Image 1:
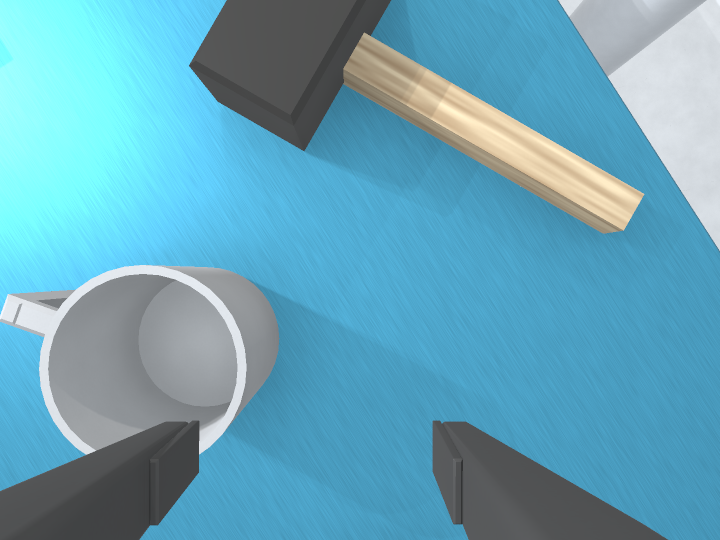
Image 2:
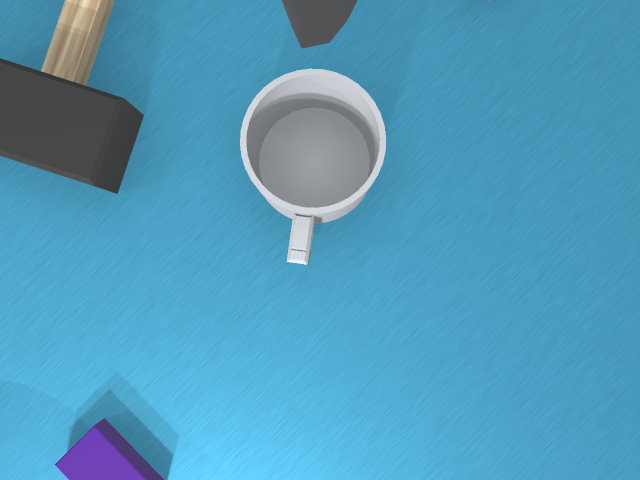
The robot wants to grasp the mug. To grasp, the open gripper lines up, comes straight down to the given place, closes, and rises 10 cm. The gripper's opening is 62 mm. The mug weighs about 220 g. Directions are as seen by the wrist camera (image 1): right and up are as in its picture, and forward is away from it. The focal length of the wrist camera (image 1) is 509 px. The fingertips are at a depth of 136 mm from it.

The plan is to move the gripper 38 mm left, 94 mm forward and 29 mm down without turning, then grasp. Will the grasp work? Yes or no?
No
